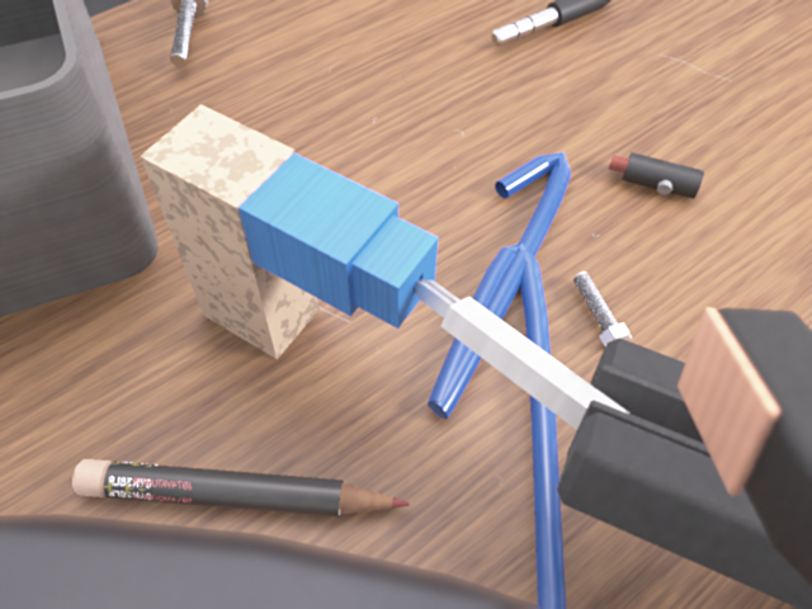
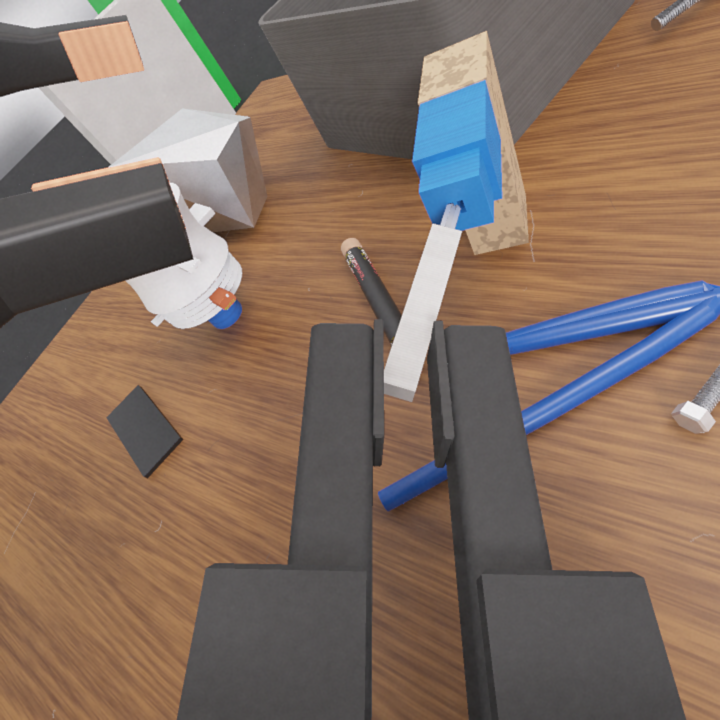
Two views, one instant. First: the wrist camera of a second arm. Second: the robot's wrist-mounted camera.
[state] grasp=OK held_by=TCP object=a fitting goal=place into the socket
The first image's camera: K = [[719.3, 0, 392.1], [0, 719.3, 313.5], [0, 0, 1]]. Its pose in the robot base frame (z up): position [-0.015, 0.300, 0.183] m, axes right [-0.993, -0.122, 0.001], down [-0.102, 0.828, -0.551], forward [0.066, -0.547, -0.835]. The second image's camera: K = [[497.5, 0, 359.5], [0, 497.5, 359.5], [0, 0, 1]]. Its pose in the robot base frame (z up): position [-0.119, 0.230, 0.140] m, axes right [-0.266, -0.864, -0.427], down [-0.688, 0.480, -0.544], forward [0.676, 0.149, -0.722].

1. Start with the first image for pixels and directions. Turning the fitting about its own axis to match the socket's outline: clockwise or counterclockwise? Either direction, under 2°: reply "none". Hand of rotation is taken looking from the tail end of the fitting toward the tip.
Counterclockwise

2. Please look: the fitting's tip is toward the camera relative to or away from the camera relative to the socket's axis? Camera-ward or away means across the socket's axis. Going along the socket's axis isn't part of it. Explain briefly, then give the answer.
The first image: tip at (418, 283), socket at (417, 284)
The second image: tip at (454, 206), socket at (457, 207)
Let g be the gap along the axis, d the offset away from the first image's camera, and s the offset downward in the first image
s ≈ -0.1 mm
In the first image it looks 0.0 mm out along the axis: 0.96 g + 0.29 d = 0.0
In the second image it looks -0.8 mm across the axis (right is positive): 0.77 d - 0.63 s = -0.8
Solving: g = 0.3 mm, d = -1.1 mm
=> Toward

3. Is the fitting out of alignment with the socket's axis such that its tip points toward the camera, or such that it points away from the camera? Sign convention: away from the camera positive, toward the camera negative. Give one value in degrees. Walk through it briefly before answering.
If it were straight, the fitting would be seen about 73° from end-on
It's seen about 68° from end-on
Its tail end leans 73 - 68 = 5° toward the camera, so its tip points away from the camera
=> 5
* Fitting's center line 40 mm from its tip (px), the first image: (570, 397)
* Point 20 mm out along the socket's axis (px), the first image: (499, 326)
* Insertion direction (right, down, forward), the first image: [-0.84, -0.45, 0.30]
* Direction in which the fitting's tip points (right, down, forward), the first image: [-0.73, -0.57, 0.38]
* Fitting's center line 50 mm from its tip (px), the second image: (404, 365)
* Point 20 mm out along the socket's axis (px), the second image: (454, 262)
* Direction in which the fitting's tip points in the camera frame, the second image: [0.30, -0.83, 0.46]
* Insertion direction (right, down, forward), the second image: [0.14, -0.83, 0.54]
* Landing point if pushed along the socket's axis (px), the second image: (454, 205)
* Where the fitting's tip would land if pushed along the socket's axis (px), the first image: (416, 283)
